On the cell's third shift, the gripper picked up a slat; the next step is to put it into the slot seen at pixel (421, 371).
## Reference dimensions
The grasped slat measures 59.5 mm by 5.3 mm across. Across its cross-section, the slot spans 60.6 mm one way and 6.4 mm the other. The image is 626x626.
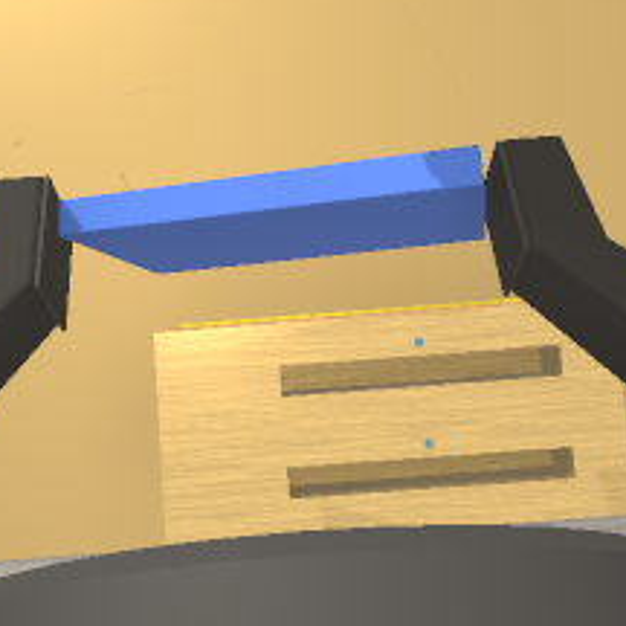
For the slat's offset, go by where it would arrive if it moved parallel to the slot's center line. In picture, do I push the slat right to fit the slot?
Yes
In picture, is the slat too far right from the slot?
No
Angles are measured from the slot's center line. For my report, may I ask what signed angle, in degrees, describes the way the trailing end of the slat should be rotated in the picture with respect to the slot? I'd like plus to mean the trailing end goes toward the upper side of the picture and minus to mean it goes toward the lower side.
-5°
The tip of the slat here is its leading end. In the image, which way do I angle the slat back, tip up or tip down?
Tip up
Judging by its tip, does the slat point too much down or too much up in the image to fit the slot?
down
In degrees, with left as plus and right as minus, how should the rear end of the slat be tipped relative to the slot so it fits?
-13°
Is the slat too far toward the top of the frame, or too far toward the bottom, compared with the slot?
Too far toward the top
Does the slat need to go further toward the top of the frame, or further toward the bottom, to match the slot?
Further toward the bottom
